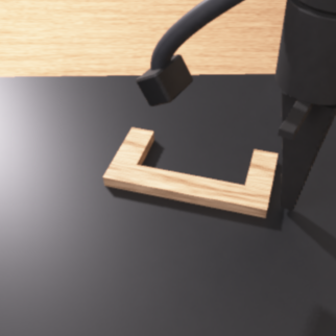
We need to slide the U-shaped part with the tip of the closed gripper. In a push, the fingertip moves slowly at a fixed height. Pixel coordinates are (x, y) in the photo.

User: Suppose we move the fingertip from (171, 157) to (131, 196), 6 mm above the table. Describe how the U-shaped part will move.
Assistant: It slides, and turns counterclockwise by about 20° (seen from above).
